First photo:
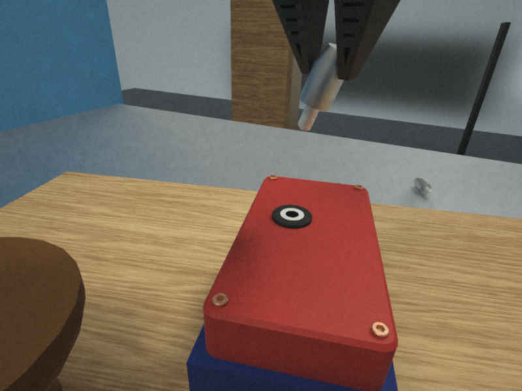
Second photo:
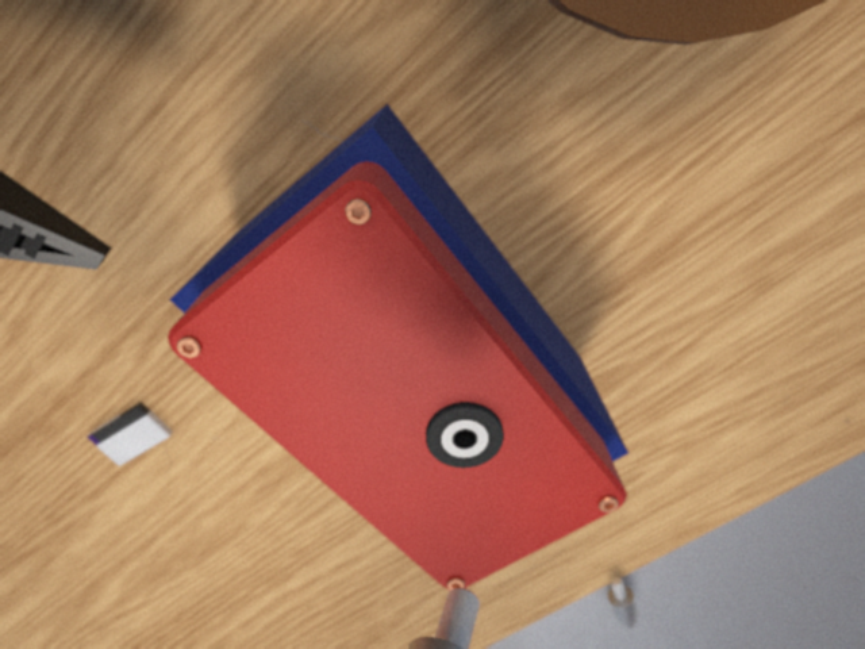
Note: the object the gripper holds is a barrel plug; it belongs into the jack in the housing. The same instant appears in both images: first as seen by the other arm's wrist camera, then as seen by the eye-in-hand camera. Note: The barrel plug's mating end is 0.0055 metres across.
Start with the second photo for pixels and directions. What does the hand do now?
Swing the barrel plug's back end 19° right and 4° toward the camera, pivoting on its tip. Shift the barrel plug 2.8 mm right and 1.5 mm away from the camera. Then push it straight in.
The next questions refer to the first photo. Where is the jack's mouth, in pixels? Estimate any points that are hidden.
(292, 214)
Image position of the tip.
(303, 128)
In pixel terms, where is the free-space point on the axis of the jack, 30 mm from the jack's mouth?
(297, 153)
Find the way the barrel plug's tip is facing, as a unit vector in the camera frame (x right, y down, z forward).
[-0.31, 0.74, 0.60]
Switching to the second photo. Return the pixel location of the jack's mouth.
(464, 439)
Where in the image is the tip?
(465, 594)
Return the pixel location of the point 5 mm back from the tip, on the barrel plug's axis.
(456, 623)
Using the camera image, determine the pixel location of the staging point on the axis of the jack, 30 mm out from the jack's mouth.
(475, 543)
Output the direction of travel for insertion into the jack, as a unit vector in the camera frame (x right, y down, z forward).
[-0.01, -0.44, 0.90]
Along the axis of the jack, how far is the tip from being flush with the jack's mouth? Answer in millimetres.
41.6 mm
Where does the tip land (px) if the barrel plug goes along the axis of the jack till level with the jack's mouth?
(452, 434)
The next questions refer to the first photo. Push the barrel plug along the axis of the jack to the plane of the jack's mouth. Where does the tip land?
(294, 217)
